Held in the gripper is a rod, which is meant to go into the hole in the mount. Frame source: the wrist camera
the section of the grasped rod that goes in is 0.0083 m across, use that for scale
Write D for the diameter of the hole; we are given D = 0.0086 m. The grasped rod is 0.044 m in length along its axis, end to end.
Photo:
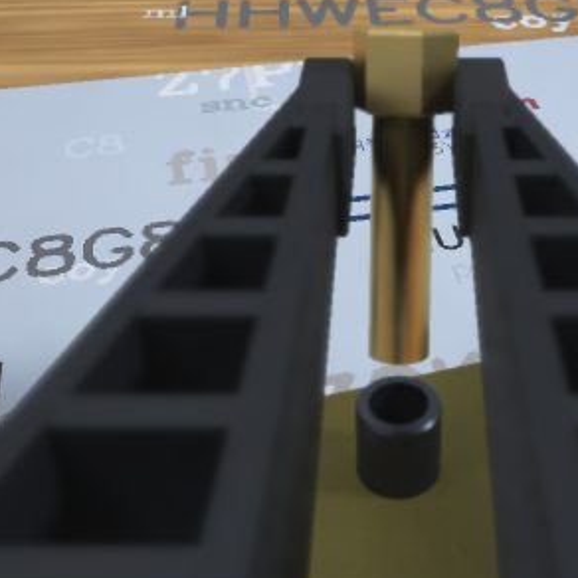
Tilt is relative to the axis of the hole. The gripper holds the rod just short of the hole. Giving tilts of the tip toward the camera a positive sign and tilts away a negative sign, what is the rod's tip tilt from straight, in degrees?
+19°
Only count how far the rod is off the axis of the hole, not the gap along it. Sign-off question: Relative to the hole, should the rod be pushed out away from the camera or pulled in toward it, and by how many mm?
Out away from the camera, 0.6 mm
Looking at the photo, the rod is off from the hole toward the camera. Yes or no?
Yes
